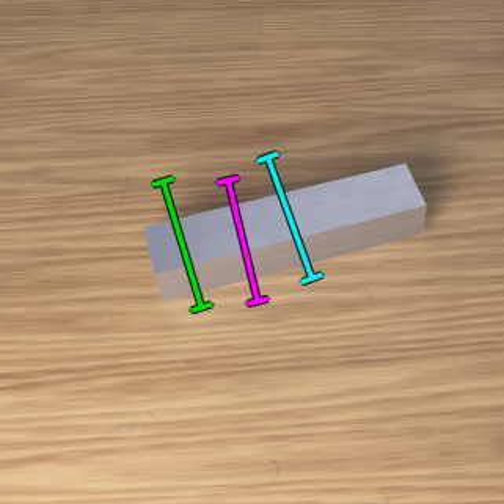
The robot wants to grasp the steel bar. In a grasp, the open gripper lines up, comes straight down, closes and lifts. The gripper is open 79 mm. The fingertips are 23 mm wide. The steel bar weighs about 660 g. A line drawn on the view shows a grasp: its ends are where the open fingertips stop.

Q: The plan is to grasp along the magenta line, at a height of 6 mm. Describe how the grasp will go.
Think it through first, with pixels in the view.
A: Open fingertips: (228, 180) and (257, 301)
Way in: clear.
The fingers overlap it by 15 mm from their tips.
Width at the pads: 29 mm
Once gripped, the pads press on it head-on.
Weight: about 660 g
Center of mass: (288, 230), 22 mm horizontally from the middle of where it's gripped
The pads can hold that.
Answer: It's held firmly, and lifts cleanly.
